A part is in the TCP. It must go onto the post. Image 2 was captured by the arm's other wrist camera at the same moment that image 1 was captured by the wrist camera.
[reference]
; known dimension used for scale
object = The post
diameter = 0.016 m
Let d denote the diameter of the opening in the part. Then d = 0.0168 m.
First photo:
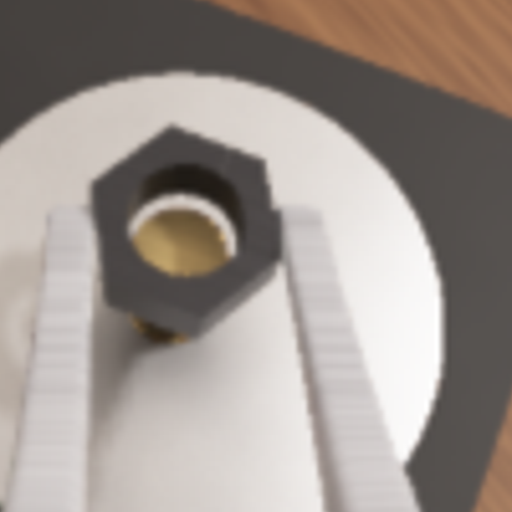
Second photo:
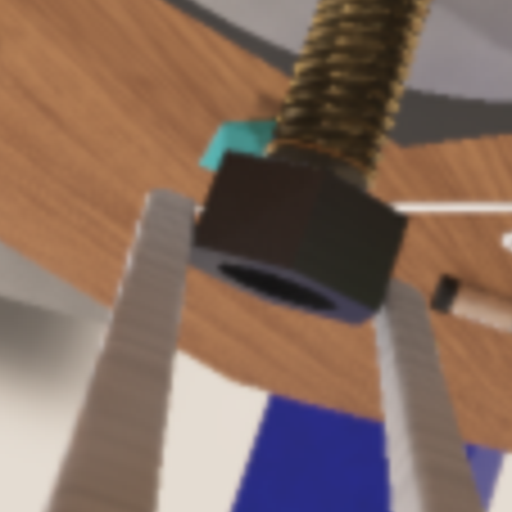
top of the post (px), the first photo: (179, 253)
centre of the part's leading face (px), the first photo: (181, 247)
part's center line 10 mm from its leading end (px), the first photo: (185, 226)
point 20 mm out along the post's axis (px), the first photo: (187, 216)
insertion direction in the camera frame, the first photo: [-0.02, 0.27, 0.96]
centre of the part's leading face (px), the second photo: (310, 194)
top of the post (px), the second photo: (318, 171)
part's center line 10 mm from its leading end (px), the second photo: (286, 262)
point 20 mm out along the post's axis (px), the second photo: (272, 308)
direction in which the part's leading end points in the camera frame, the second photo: [0.33, -0.91, 0.26]
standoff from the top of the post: 3.4 mm
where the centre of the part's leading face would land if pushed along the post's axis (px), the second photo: (318, 171)
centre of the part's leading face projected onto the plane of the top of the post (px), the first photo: (179, 253)
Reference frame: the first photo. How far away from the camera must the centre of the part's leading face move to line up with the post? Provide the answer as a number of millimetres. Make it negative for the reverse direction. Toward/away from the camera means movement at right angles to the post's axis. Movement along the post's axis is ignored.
0.0
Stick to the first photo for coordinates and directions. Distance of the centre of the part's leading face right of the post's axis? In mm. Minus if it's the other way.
0.0
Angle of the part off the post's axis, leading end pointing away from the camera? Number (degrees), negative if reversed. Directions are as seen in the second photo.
-2
